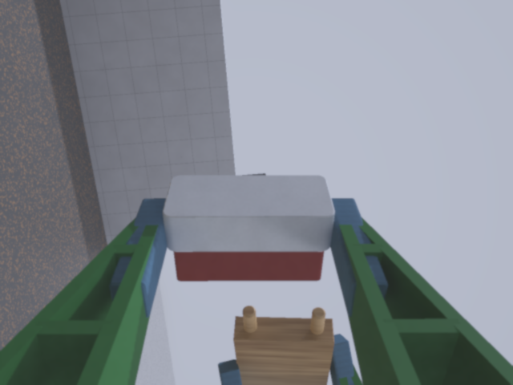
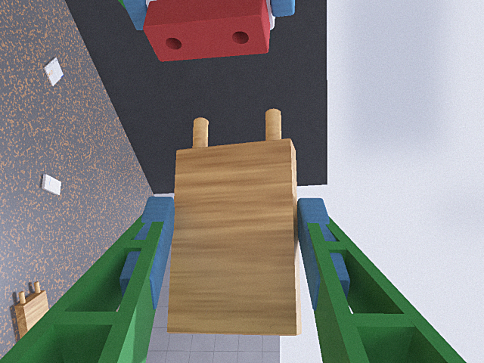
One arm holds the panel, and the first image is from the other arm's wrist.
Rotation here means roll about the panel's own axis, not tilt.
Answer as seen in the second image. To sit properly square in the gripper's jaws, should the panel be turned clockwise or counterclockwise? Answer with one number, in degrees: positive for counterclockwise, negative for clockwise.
-16
